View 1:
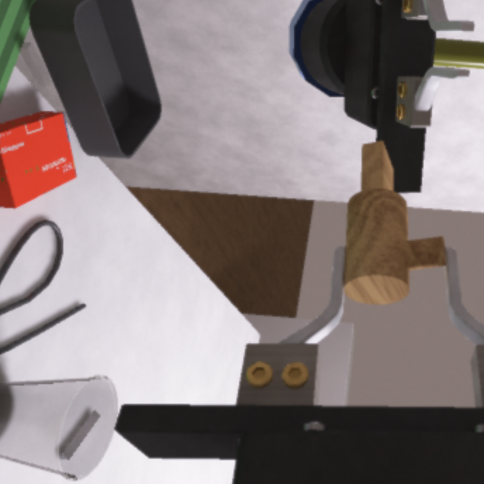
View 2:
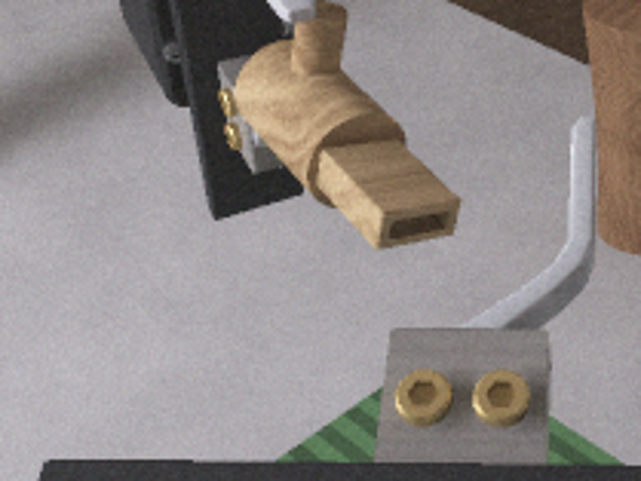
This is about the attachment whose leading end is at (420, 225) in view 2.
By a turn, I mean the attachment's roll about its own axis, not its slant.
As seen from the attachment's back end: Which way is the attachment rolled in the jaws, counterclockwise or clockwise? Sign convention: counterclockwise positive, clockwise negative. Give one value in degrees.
+14
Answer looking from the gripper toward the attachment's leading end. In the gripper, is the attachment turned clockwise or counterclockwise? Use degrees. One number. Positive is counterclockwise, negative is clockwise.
+14
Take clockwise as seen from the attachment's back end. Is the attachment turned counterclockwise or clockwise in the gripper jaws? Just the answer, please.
Counterclockwise
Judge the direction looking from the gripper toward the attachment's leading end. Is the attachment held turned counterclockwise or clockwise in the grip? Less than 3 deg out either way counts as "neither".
Counterclockwise
